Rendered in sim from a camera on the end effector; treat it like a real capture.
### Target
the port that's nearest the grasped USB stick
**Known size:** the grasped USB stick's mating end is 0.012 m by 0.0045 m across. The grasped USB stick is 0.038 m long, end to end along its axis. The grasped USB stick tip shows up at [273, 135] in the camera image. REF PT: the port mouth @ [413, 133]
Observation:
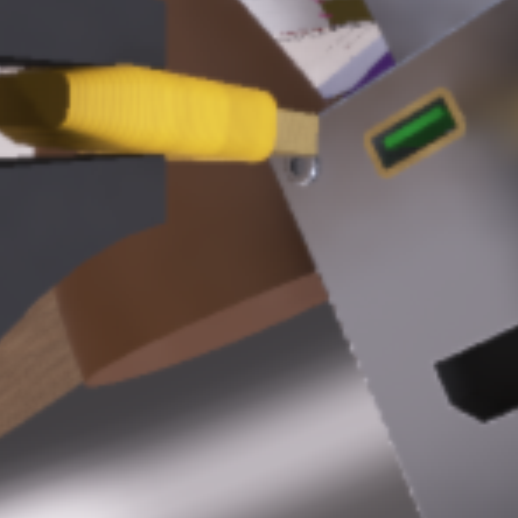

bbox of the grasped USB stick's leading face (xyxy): [228, 115, 319, 156]
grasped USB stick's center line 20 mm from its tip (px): [159, 119]
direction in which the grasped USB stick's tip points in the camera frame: [0.68, 0.09, 0.73]
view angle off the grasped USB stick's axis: 34°
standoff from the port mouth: 30.7 mm
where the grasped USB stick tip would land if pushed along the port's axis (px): [393, 131]
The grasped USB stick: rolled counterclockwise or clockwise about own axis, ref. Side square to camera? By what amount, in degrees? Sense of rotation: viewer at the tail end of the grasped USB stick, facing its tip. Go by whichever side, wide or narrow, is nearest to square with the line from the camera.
6° counterclockwise
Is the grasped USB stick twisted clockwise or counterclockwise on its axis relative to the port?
clockwise
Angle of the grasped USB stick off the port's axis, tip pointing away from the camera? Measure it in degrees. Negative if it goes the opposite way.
-1
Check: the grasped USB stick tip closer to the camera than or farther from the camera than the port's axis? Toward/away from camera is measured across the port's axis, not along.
farther
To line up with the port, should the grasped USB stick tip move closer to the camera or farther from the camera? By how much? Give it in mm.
3.1 mm closer
